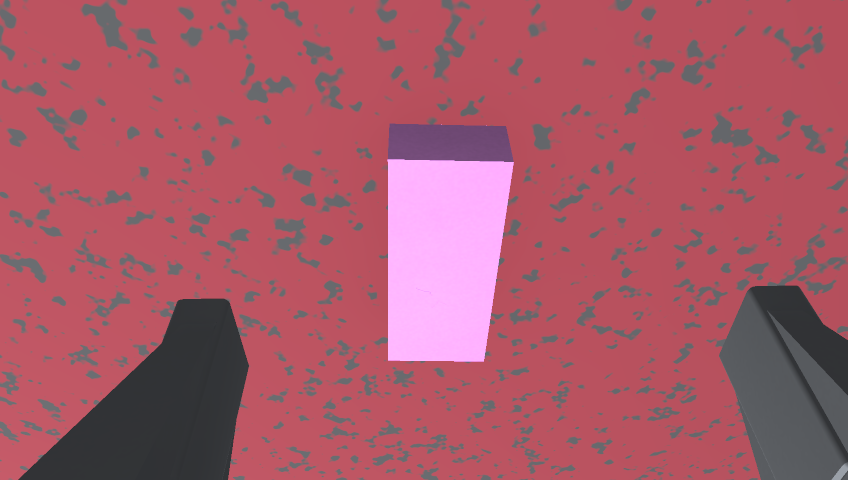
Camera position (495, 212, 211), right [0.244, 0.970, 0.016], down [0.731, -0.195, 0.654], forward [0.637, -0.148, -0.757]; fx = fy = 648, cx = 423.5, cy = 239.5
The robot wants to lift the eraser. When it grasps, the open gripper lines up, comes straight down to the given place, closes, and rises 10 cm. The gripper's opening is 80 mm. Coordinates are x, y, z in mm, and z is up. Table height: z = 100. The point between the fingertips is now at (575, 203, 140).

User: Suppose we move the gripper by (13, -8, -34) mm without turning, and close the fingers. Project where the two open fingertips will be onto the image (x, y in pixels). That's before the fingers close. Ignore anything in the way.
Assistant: (260, 259) and (628, 250)

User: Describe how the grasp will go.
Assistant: It's held firmly, and lifts cleanly.

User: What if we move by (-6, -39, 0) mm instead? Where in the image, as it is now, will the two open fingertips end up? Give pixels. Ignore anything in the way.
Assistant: (3, 350) and (486, 339)

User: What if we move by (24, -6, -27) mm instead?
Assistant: (283, 314) and (648, 306)

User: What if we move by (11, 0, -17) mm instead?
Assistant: (283, 302) and (696, 293)

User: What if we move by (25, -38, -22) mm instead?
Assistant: (147, 361) and (509, 352)

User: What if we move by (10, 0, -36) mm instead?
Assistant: (294, 236) and (665, 228)

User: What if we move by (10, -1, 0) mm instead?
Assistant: (259, 371) and (721, 360)
